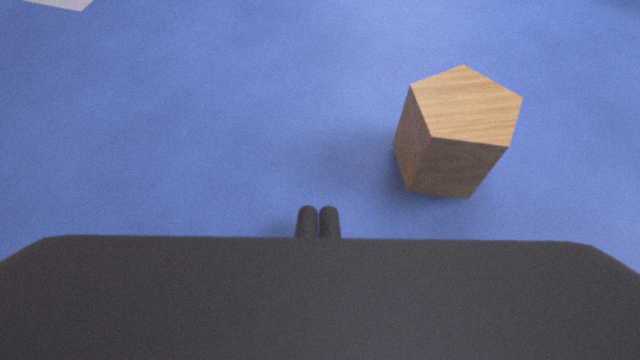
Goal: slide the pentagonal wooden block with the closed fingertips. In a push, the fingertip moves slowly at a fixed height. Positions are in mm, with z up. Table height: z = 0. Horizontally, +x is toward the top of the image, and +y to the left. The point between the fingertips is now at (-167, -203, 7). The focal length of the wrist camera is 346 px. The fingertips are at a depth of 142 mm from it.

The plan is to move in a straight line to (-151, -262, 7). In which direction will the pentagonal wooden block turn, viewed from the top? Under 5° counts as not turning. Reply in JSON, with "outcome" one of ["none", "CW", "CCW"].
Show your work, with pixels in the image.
The push goes from (318, 216) to (453, 184).
In the image, it goes mostly right.
The center of mass is at (450, 136). Projected to the push's height, it's at (441, 152).
The push's line passes below the center of mass.
Pushing right, below the center of mass, turns it counterclockwise.
Answer: {"outcome": "CCW"}

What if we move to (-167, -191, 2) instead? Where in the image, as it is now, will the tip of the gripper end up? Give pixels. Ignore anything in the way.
(290, 222)
